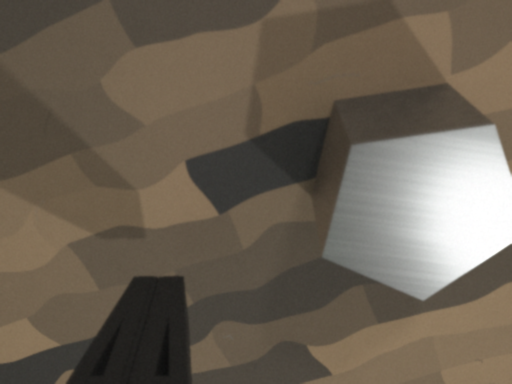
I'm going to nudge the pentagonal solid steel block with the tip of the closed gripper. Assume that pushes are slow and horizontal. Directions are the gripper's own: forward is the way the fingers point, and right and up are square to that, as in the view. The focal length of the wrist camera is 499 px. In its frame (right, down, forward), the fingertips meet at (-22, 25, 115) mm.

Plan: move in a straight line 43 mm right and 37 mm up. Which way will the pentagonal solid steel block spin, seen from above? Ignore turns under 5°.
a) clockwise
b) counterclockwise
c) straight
a

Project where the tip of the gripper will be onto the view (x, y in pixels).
(364, 145)

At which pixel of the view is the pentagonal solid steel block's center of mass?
(406, 186)
